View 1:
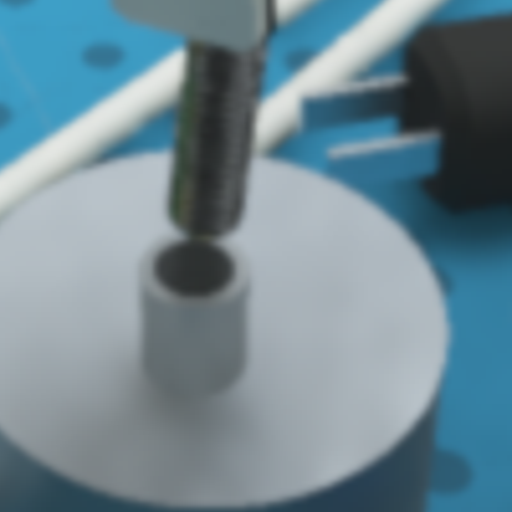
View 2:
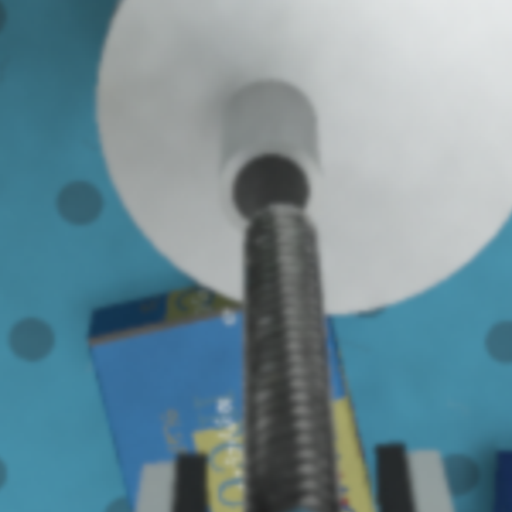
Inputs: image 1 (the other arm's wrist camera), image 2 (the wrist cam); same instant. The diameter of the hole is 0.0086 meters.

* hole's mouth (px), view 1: [194, 267]
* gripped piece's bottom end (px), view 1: [203, 215]
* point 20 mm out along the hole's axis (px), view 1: [195, 118]
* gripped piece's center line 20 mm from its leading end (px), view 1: [224, 64]
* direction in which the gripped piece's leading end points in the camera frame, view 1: [-0.04, 0.79, 0.61]
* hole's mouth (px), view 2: [271, 191]
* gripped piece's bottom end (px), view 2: [280, 237]
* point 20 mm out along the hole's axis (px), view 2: [273, 323]
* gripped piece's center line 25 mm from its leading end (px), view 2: [290, 460]
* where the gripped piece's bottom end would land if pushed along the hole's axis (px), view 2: [279, 196]
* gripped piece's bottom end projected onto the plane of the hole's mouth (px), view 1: [203, 264]
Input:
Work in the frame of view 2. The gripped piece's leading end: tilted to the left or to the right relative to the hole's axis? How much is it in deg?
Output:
0°
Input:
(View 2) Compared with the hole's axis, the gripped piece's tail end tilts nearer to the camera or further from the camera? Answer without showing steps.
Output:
further
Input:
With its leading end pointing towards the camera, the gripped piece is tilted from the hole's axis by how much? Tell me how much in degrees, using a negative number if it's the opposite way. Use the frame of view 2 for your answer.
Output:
5
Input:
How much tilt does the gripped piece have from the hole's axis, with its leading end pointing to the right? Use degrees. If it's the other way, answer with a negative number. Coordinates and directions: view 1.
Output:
-5
